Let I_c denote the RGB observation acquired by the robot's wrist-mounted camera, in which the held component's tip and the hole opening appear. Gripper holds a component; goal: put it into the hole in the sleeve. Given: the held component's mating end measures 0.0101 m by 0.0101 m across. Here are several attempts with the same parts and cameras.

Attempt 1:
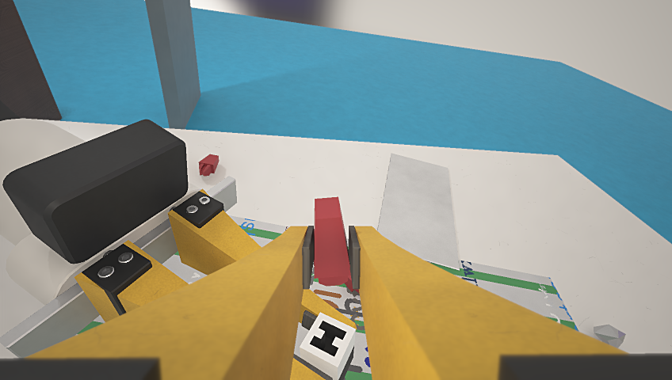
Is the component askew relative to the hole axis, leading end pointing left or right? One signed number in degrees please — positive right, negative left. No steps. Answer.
3.4
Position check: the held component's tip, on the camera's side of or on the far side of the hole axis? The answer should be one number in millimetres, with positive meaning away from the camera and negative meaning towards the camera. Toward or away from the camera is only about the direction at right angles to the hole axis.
8.8
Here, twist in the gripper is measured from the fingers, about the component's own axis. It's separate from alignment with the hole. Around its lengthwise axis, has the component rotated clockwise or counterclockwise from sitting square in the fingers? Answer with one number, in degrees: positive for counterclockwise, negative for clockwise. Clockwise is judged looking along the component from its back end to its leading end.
3.2
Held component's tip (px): (333, 280)
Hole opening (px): (328, 337)
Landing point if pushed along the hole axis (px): (333, 316)
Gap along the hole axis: 24.0 mm

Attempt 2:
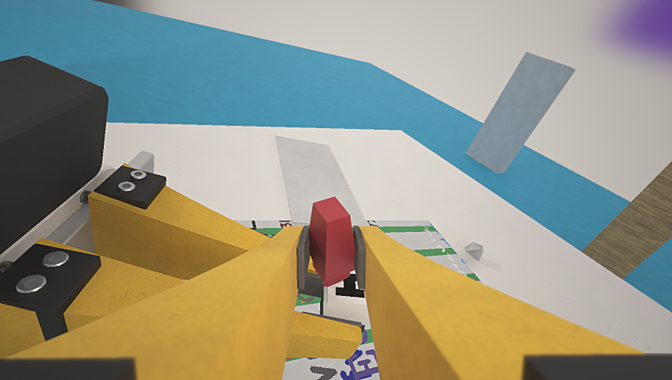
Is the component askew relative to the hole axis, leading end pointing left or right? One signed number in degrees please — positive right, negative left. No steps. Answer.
8.2
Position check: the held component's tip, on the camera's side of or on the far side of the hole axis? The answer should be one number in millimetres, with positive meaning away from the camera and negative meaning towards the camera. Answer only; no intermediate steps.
-2.2
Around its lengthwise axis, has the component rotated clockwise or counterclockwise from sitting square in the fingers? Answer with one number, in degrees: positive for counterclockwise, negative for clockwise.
25.8
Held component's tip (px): (331, 279)
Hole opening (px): (349, 284)
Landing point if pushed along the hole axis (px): (330, 283)
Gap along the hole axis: 2.5 mm

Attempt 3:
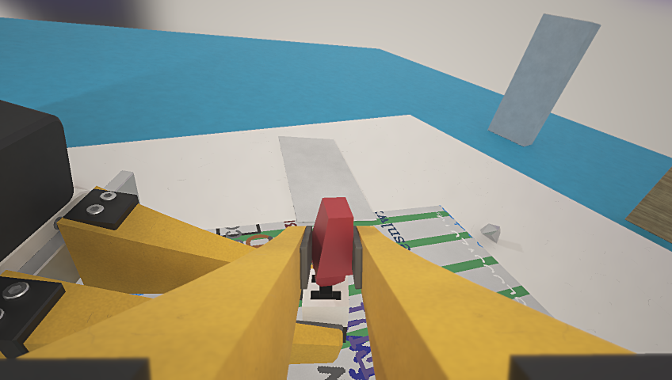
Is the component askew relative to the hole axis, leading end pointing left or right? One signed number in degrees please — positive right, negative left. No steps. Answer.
-4.9
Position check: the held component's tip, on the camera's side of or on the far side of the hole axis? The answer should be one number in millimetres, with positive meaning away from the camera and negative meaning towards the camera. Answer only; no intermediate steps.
1.9
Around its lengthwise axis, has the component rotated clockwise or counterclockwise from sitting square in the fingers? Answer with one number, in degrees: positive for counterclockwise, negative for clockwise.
11.7
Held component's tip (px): (326, 280)
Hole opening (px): (325, 286)
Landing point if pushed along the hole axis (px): (326, 282)
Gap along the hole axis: 1.2 mm
